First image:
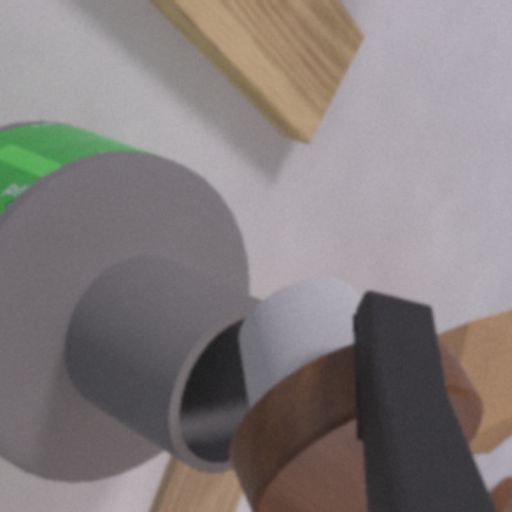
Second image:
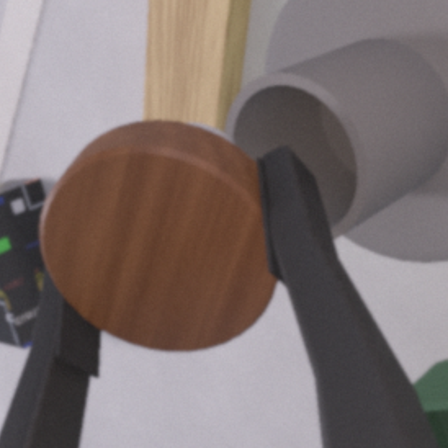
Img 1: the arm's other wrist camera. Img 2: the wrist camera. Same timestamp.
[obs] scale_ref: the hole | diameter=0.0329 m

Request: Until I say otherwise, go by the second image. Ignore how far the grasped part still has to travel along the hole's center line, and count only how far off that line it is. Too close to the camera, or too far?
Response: Too far.
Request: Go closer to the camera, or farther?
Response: Closer.
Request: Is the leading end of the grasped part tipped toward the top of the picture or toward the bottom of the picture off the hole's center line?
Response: up
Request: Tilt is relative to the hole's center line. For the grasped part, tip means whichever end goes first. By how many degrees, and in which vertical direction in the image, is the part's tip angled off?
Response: 20° up
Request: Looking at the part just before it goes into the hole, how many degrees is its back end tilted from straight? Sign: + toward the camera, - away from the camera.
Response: +25°
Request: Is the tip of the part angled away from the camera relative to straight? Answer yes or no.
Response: yes
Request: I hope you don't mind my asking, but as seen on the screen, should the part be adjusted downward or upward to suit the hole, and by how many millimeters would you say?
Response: Downward, 6.6 mm
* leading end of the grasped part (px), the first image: (298, 321)
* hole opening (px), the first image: (241, 391)
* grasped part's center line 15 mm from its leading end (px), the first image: (329, 381)
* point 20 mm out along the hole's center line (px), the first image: (311, 428)
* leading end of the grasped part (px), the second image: (194, 173)
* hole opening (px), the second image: (291, 161)
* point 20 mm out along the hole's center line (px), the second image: (228, 192)
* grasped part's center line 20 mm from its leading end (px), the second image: (173, 219)
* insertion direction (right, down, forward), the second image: [0.69, -0.36, 0.63]
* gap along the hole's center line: 10.5 mm
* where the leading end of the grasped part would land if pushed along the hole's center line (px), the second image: (226, 159)
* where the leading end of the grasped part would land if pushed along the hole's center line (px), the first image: (260, 304)
